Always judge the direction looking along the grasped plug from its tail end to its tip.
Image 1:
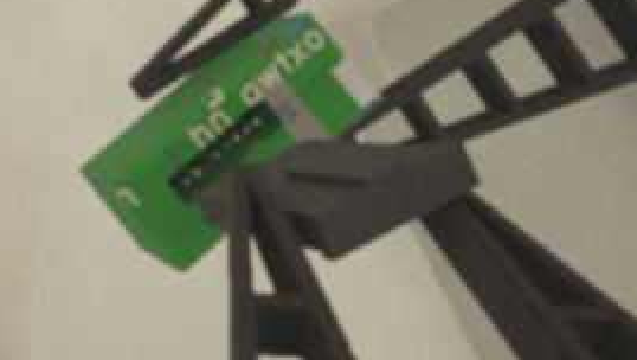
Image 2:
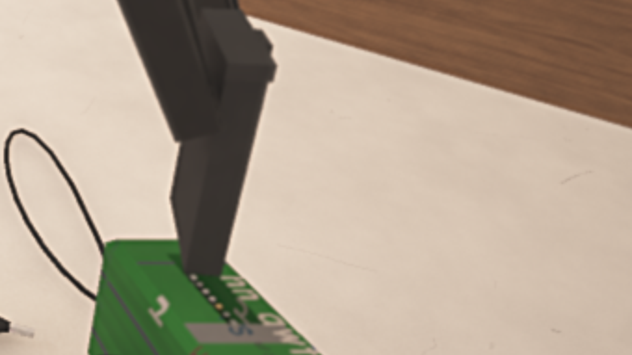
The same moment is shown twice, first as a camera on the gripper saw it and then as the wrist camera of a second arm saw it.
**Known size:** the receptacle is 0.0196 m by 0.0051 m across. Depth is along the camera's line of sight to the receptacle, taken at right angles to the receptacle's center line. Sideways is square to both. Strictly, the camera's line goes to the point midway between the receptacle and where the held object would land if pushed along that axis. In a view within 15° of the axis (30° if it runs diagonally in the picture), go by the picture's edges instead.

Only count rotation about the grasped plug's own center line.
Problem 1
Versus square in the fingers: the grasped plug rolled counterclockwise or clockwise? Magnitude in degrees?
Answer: 24 deg counterclockwise

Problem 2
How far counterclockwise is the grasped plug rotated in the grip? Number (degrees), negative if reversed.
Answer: 24

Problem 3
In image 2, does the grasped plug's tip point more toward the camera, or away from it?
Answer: Away

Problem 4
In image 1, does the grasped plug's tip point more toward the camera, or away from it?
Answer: Away
